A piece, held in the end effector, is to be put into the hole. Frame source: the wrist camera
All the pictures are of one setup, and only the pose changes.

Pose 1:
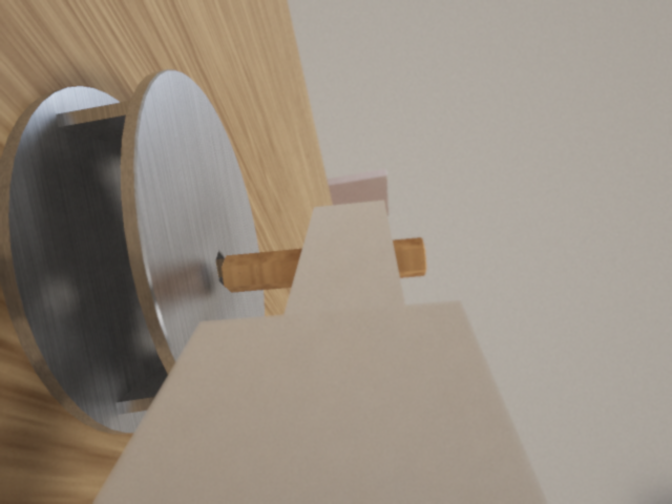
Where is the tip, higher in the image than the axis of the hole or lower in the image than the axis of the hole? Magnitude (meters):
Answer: Lower, 0.0017 m
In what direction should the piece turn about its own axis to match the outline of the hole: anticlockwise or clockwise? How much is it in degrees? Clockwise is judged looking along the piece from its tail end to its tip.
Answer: Clockwise, 2.9°
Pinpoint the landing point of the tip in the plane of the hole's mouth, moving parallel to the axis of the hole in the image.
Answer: (217, 275)
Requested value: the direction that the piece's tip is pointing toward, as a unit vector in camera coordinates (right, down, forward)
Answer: [-0.99, 0.09, 0.08]
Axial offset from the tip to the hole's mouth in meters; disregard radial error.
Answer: 0.0027 m

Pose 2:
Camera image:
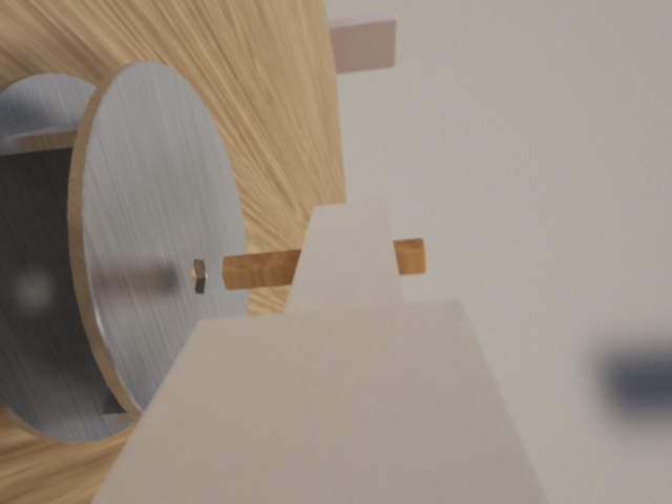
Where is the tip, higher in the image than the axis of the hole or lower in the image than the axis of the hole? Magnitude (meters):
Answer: 0.0000 m
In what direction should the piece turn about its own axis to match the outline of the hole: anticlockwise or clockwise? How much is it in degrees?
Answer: 0.0°
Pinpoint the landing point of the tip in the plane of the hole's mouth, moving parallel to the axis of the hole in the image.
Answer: (199, 276)
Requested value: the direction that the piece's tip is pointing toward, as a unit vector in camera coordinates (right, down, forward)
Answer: [-0.99, 0.09, 0.08]
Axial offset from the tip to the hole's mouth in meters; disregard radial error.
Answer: 0.0078 m

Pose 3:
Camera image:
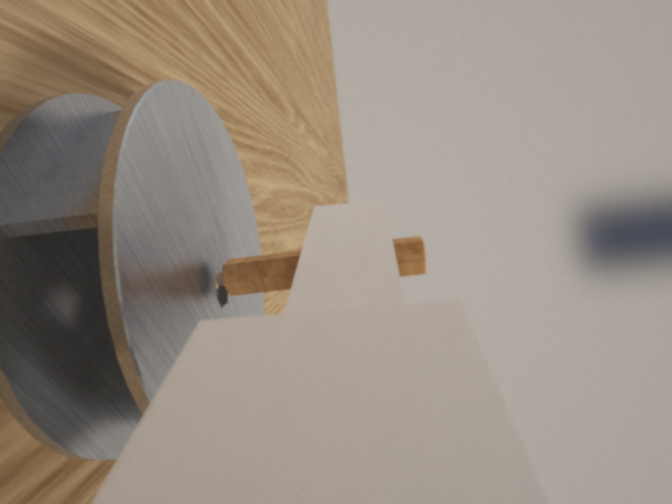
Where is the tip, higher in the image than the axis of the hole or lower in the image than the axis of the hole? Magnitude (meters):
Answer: Higher, 0.0032 m
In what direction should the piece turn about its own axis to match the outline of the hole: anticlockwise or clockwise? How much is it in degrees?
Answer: Clockwise, 5.7°
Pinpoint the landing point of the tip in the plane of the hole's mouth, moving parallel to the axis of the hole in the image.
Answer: (217, 278)
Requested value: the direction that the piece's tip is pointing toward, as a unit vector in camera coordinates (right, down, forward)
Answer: [-0.99, 0.12, 0.10]
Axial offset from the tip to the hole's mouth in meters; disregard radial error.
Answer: 0.0030 m

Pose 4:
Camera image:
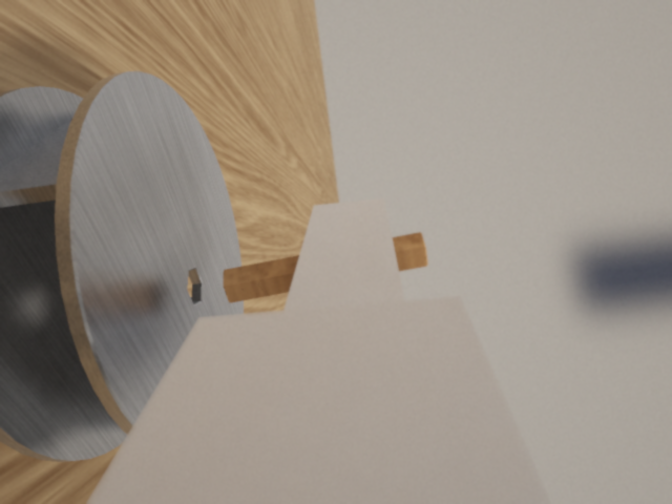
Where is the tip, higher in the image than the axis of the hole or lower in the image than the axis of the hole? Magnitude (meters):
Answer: Lower, 0.0011 m
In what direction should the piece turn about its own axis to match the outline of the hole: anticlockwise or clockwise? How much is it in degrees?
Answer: Anticlockwise, 8.9°
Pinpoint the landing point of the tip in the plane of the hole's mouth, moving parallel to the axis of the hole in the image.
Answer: (194, 290)
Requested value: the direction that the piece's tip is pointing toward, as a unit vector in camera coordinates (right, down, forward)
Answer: [-0.98, 0.19, 0.05]
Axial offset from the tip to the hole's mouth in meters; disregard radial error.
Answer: 0.0096 m

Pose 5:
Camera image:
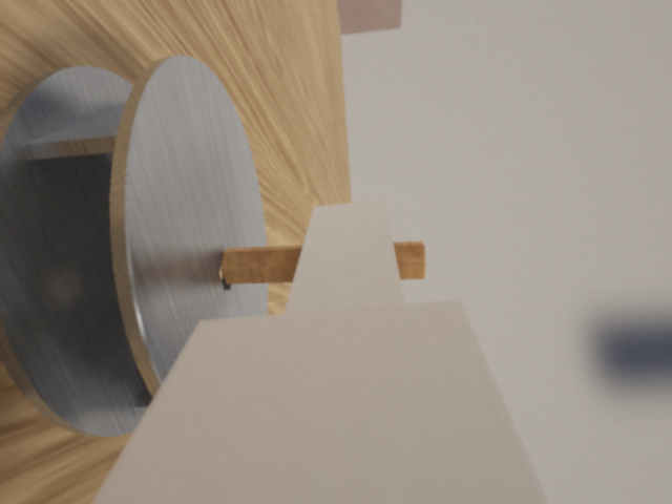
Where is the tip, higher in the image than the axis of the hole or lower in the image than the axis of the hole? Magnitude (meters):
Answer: Higher, 0.0019 m
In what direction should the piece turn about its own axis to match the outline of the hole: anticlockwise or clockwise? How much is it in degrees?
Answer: Clockwise, 13.8°
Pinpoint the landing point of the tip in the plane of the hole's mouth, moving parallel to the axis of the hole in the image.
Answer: (225, 265)
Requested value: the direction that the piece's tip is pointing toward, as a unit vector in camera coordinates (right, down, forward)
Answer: [-0.99, 0.03, 0.10]
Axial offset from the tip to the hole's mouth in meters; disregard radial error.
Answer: 0.0003 m

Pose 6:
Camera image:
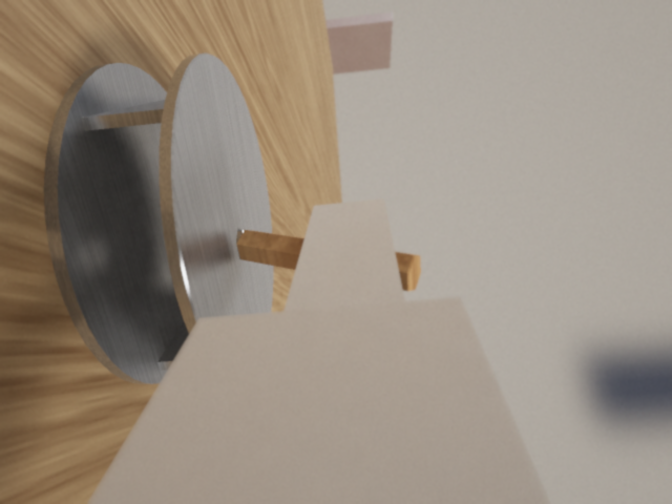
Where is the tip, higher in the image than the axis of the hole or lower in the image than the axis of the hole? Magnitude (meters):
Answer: Lower, 0.0004 m
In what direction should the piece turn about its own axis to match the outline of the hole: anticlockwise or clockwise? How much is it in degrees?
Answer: Clockwise, 6.0°
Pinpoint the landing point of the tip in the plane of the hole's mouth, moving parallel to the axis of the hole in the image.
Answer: (237, 245)
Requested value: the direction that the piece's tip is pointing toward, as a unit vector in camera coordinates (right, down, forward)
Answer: [-0.88, -0.14, 0.46]
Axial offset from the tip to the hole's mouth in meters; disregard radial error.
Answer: 0.0028 m

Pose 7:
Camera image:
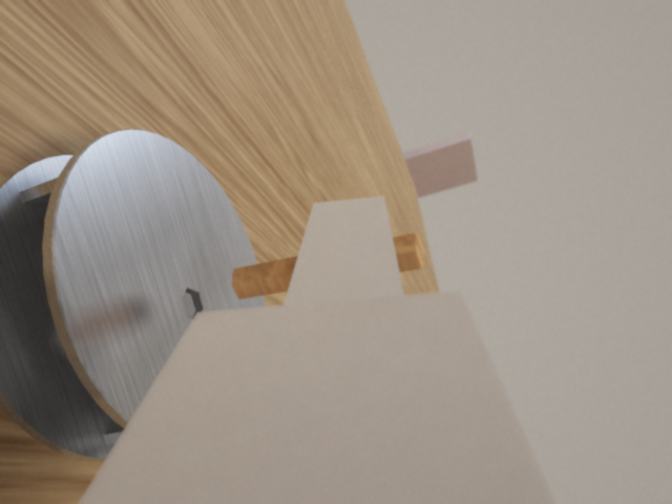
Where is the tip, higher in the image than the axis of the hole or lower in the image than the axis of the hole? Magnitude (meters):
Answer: Higher, 0.0024 m
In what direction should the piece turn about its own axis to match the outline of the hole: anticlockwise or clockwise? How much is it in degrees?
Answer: Clockwise, 23.7°
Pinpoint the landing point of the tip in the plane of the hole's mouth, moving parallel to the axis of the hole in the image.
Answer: (189, 296)
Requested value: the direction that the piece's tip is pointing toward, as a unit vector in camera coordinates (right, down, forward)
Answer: [-0.93, 0.18, 0.33]
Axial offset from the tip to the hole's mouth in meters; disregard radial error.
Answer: 0.0177 m

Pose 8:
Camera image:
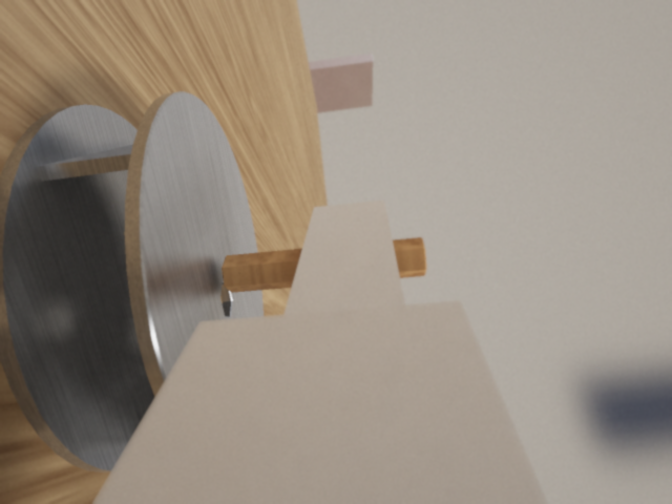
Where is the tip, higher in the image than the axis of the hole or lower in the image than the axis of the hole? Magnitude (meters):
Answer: Higher, 0.0068 m
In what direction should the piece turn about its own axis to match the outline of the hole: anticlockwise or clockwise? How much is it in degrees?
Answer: Anticlockwise, 11.4°
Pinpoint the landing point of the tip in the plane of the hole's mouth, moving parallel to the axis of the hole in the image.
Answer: (221, 275)
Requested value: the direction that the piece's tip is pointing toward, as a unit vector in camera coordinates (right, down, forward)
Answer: [-0.99, 0.09, 0.08]
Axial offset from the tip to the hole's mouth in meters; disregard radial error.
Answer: 0.0016 m
